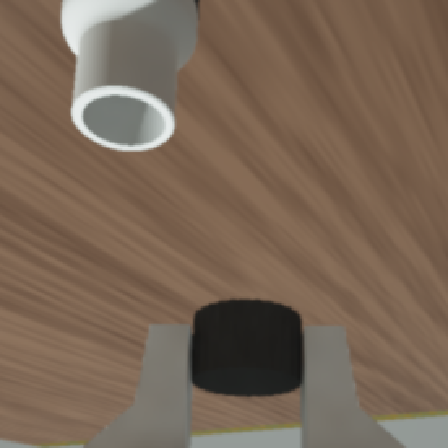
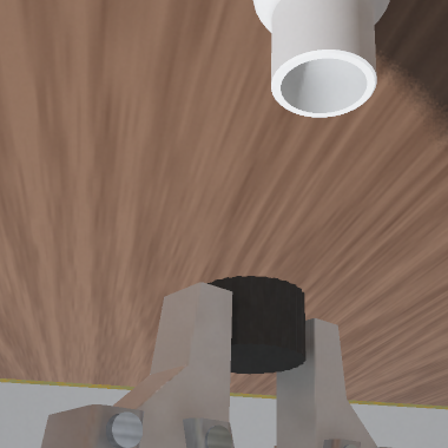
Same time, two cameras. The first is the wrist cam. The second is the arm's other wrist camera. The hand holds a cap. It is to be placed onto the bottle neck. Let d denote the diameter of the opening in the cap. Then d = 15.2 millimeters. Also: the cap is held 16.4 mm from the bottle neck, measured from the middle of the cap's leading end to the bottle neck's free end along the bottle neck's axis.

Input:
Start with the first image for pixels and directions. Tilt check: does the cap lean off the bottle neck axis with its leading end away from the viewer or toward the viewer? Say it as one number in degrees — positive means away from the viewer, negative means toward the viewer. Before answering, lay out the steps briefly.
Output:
If it were straight, the cap would be seen about 70° from end-on
It's seen about 69° from end-on
Its tail end leans 70 - 69 = 1° toward the viewer, so its leading end points away from the viewer
=> 1
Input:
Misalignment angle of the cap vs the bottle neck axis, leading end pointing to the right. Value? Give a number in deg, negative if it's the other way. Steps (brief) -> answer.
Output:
Leading end at (247, 319)
10 mm back along its center line: (246, 374)
If it were straight, that would be at (247, 374)
The difference has a component of 1.0 px to the left
At about 5.83 px/mm, that's 1.0 / 5.83 = 0.2 mm
Its tail end leans asin(0.2 / 10) = 1° that way, so its leading end points to the right
=> 1
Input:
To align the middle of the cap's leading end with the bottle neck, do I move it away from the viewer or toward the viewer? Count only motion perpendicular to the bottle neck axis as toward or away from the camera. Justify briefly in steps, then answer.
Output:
The first image: leading end at (247, 319), bottle neck at (124, 122)
The second image: leading end at (250, 296), bottle neck at (323, 87)
Let g be the gap along the axis, d the offset away from the first image's camera, and s the offset to the right in the first image
s ≈ 19.9 mm
In the first image it looks 29.6 mm out along the axis: 0.82 g + 0.57 d - 0.07 s = 29.6
In the second image it looks -13.4 mm across the axis (right is positive): -0.81 d + 0.59 s = -13.4
Solving: g = 16.2 mm, d = 31.0 mm
=> toward
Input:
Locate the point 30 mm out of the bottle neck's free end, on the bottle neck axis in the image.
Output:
(109, 333)
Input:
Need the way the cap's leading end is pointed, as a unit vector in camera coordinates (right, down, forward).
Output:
[0.03, -0.96, 0.29]
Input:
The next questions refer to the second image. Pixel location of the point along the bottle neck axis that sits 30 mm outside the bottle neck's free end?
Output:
(327, 305)
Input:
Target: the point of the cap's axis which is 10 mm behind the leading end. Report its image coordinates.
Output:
(250, 351)
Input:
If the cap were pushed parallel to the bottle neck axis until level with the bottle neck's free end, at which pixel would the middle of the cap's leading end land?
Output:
(251, 211)
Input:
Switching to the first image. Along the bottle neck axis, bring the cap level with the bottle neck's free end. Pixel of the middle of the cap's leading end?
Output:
(248, 234)
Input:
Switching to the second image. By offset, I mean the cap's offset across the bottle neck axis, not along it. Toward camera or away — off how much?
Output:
35.3 mm away from the camera.
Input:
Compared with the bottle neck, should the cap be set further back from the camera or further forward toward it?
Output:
Further forward
